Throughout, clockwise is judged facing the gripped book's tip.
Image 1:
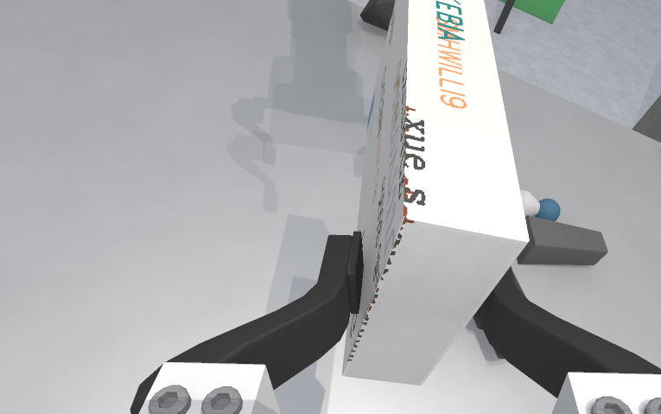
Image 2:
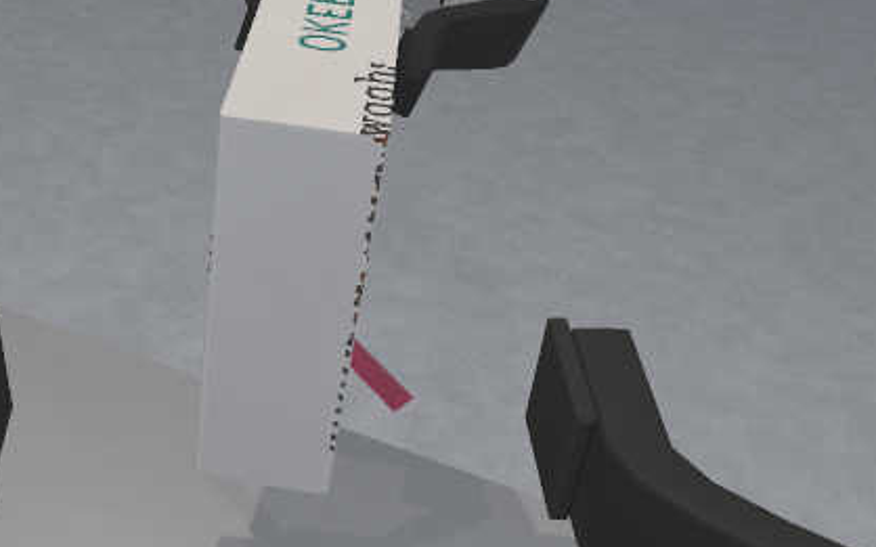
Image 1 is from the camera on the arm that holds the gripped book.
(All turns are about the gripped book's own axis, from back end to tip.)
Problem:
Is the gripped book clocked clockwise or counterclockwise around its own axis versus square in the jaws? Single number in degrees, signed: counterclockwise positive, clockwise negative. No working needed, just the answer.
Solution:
15
